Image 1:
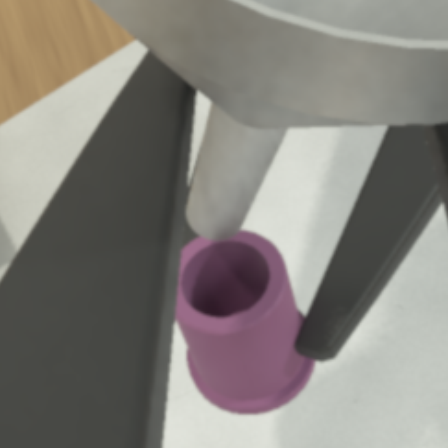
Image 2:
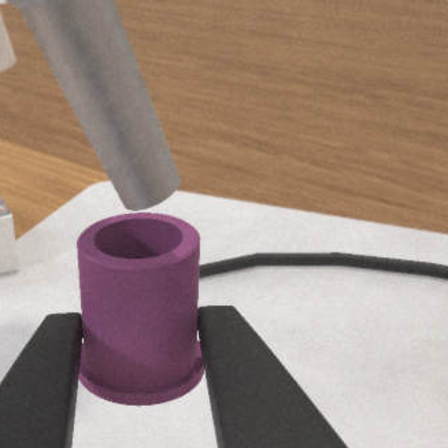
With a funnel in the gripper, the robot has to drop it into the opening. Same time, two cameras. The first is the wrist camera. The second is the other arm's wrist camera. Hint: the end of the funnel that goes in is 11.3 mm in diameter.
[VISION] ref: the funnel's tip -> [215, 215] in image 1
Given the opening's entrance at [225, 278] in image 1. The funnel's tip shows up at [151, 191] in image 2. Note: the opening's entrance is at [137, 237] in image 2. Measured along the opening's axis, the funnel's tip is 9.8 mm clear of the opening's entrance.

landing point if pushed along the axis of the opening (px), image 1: [226, 250]
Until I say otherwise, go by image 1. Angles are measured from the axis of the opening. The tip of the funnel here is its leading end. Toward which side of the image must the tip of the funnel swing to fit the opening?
Right
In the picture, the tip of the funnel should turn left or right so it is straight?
right
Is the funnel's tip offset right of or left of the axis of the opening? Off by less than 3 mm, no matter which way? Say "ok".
ok
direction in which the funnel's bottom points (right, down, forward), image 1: [-0.13, 0.55, 0.82]
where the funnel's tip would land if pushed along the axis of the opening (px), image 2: [151, 251]
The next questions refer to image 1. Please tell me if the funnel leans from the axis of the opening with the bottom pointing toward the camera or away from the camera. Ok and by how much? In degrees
11° away
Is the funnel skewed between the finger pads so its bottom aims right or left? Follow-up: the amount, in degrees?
17° left
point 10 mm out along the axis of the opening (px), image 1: [212, 242]
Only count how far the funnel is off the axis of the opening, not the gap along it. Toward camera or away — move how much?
5.0 mm toward the camera.
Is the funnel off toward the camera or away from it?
away
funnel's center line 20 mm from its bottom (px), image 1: [240, 142]
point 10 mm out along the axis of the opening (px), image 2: [136, 178]
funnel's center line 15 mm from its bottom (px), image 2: [110, 101]
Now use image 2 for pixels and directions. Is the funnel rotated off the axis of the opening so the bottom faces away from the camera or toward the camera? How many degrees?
5° away
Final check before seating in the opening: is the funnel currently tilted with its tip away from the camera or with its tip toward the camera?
It is tilted with its tip 5° away from the camera.
